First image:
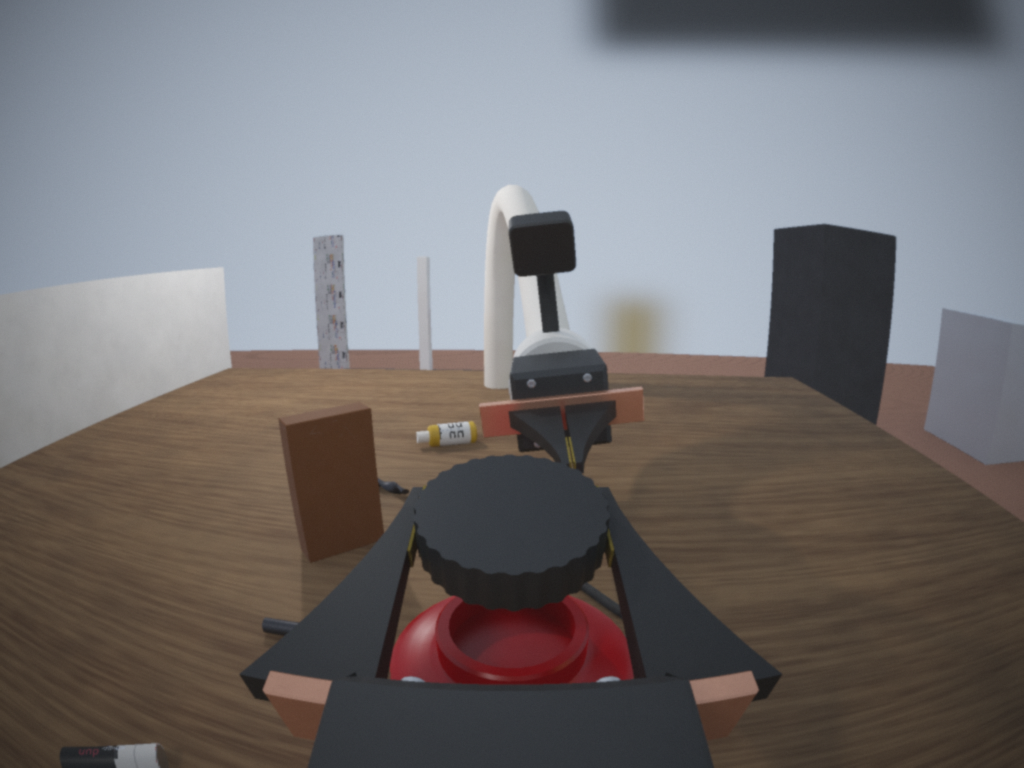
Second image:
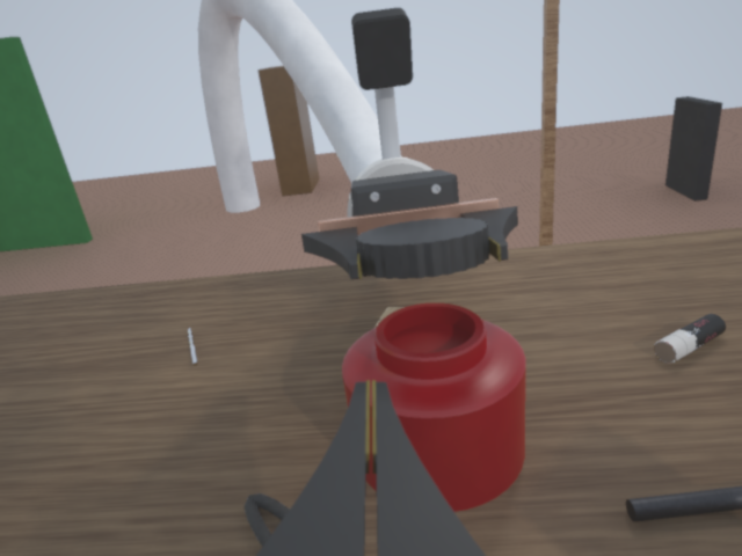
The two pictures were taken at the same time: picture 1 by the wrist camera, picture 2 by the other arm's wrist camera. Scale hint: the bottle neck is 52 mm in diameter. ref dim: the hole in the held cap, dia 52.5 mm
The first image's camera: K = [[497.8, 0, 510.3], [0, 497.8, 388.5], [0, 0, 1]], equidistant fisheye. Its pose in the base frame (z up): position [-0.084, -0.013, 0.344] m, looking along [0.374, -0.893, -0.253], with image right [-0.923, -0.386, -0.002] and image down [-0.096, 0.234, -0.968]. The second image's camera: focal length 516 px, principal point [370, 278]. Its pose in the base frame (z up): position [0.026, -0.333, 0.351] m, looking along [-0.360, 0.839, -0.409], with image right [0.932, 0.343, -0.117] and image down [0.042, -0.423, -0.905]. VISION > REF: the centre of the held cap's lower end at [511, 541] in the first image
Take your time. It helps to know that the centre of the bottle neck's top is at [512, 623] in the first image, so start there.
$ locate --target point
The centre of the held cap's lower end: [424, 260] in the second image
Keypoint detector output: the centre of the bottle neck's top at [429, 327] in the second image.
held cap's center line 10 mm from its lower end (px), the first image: [511, 515]
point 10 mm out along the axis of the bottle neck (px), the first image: [512, 601]
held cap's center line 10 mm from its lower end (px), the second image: [421, 238]
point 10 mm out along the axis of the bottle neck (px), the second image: [427, 308]
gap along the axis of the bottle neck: 3.4 cm
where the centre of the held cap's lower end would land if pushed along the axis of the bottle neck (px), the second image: [429, 327]
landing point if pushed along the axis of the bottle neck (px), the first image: [511, 623]
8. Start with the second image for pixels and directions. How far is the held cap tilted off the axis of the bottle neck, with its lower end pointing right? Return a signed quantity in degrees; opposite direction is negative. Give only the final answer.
1
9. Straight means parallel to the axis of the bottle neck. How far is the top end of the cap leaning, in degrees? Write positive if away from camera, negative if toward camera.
+9°
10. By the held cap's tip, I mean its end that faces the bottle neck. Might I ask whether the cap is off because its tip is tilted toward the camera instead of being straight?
Yes
